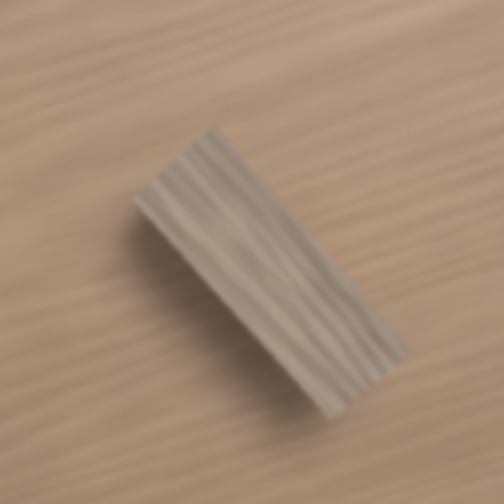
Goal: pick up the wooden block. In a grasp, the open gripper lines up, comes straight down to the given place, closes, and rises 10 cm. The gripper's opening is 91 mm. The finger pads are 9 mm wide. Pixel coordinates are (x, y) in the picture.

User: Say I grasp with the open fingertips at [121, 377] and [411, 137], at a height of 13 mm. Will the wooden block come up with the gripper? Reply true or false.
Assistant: true
